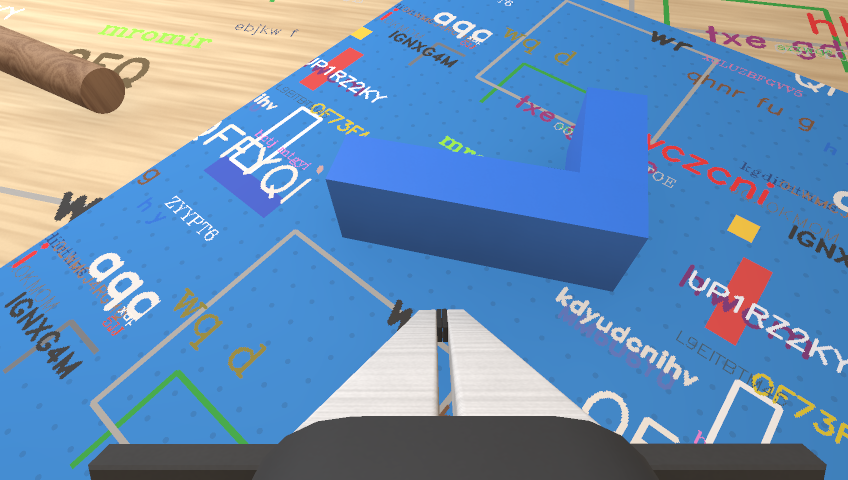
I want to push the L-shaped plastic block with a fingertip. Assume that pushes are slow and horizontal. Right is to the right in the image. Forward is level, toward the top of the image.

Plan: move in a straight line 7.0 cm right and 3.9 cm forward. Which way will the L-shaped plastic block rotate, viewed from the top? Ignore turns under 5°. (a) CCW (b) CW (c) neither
a

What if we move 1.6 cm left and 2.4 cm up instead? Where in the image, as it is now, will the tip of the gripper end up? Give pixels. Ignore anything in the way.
(387, 280)

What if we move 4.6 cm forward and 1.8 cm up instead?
(439, 171)

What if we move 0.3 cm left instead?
(431, 315)

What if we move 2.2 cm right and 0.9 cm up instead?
(512, 303)

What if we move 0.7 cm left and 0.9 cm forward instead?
(420, 292)

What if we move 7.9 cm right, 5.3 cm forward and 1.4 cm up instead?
(659, 160)
